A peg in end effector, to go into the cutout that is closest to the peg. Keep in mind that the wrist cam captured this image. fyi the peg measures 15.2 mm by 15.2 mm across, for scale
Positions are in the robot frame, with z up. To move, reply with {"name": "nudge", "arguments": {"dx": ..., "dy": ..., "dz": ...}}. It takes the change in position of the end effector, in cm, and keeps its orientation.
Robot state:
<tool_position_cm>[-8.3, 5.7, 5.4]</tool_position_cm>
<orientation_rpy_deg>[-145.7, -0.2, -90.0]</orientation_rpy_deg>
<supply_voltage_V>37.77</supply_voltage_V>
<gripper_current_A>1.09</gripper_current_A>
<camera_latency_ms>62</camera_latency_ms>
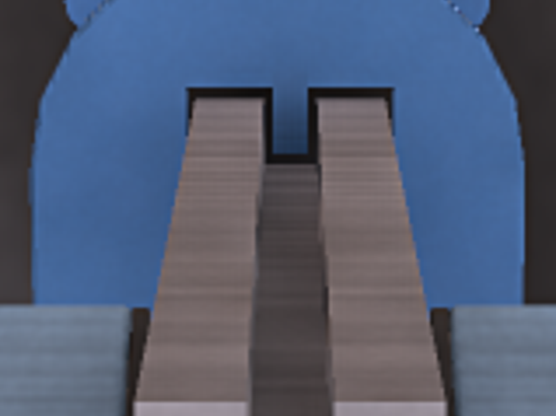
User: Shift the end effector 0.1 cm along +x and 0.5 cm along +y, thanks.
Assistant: {"name": "nudge", "arguments": {"dx": 0.1, "dy": 0.5, "dz": 0.0}}
